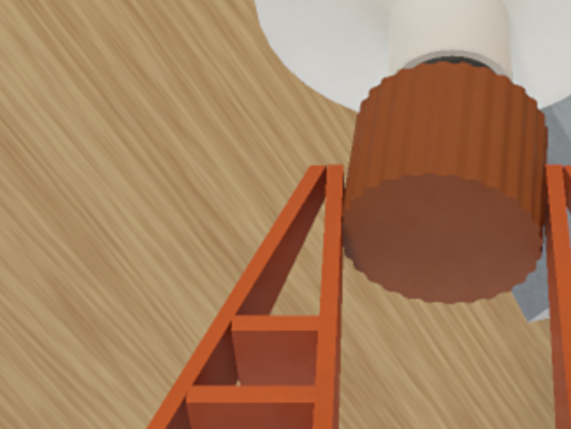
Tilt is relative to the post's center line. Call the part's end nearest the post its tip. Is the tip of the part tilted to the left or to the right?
The tip is tilted to the right.

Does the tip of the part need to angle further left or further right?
Further left

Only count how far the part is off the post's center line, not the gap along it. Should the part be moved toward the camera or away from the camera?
away from the camera

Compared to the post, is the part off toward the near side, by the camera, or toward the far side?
Toward the near side, 0.7 mm.

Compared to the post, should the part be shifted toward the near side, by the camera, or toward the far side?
Toward the far side, 0.7 mm.

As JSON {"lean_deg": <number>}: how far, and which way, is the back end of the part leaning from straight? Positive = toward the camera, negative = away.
{"lean_deg": 4}

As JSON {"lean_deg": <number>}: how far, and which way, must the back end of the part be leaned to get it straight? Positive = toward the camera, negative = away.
{"lean_deg": -4}
